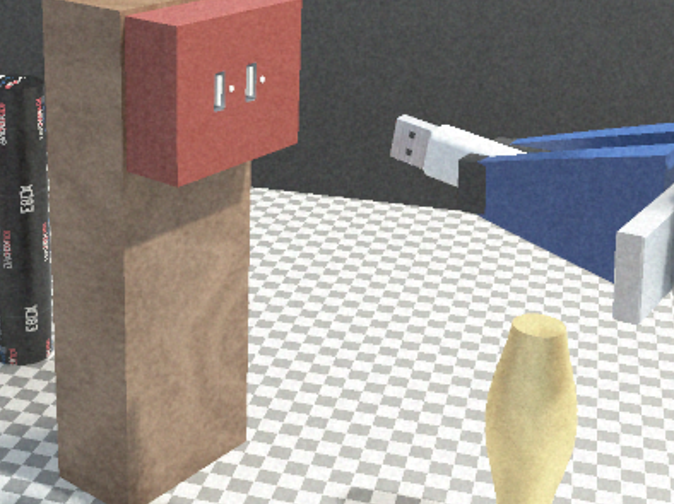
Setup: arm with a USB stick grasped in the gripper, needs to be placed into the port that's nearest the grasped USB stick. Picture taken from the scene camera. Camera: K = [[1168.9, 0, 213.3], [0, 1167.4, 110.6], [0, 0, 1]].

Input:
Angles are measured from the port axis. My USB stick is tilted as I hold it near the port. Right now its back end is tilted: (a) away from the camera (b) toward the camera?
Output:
a

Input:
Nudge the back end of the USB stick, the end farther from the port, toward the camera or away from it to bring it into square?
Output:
Toward the camera

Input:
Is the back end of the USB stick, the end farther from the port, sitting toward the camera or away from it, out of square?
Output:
Away from it

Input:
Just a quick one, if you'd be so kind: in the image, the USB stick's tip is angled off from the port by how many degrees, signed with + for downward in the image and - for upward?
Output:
-6°
